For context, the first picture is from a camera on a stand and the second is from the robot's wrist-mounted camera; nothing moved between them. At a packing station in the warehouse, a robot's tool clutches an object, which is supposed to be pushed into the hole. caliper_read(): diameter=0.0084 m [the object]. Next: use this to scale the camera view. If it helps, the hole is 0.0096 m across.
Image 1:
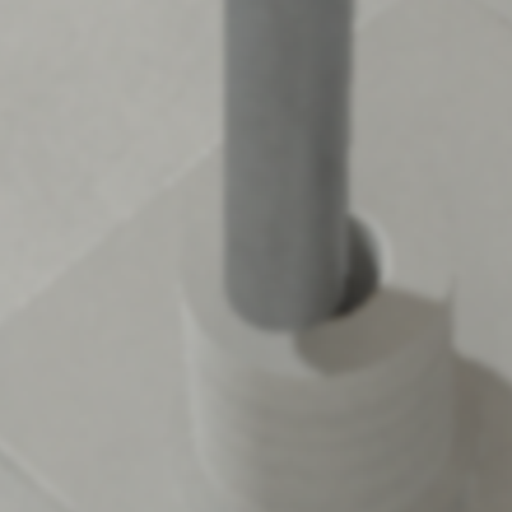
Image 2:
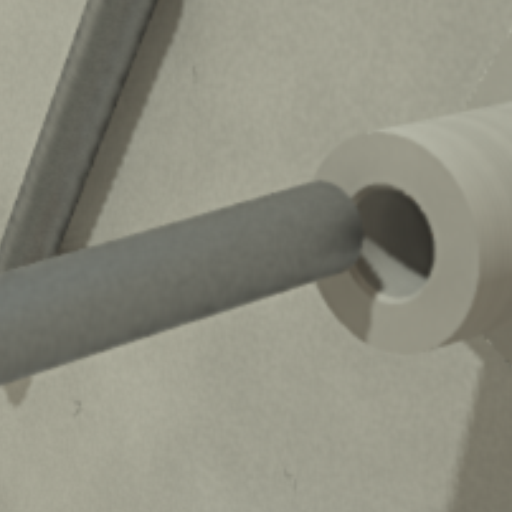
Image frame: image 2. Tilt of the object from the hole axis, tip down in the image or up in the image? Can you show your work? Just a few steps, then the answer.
Tip at [325, 227]
30 mm back along its center line: [51, 313]
If it were straight, that would be at [40, 297]
The difference has a component of 18.3 px down in the image
At about 12.59 px/mm, that's 18.3 / 12.59 = 1.5 mm
Its back end leans asin(1.5 / 30) = 3° that way, so its tip points up in the image
=> Up

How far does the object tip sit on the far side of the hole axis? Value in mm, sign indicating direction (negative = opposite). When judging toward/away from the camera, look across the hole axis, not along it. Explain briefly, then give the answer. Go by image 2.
Image 2: tip at [325, 227], hole at [386, 244]
Image 1: tip at [284, 283], hole at [316, 259]
Let g be the gap along the axis, d the offset away from image 2's camera, and s the offset downward in image 2
s ≈ -2.7 mm
In image 2 it looks 4.4 mm out along the axis: 0.71 g + 0.7 d + 0.01 s = 4.4
In image 1 it looks -1.5 mm out along the axis: 0.57 g - 0.82 d + 0.09 s = -1.5
Solving: g = 2.8 mm, d = 3.5 mm
=> 3.5

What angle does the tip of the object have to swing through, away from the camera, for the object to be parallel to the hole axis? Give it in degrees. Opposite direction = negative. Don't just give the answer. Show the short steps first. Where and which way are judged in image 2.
If it were straight, the object would be seen about 47° from end-on
It's seen about 45° from end-on
Its back end leans 47 - 45 = 2° towards the camera, so its tip points away from the camera
=> -2
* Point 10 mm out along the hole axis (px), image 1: [312, 176]
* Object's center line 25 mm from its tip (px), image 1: [288, 51]
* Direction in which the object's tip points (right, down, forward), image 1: [-0.09, 0.71, 0.69]
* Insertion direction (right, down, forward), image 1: [-0.05, 0.69, 0.73]
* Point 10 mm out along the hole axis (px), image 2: [297, 267]
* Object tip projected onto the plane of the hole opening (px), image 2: [349, 221]
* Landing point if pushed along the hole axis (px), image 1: [285, 306]

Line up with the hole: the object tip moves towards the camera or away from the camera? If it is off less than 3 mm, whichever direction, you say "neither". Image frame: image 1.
Away

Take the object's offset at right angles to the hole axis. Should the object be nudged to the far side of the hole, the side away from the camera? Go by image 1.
Yes

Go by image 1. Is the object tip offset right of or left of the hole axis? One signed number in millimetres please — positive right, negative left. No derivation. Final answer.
-2.3

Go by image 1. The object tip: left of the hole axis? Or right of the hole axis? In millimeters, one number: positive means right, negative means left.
-2.3
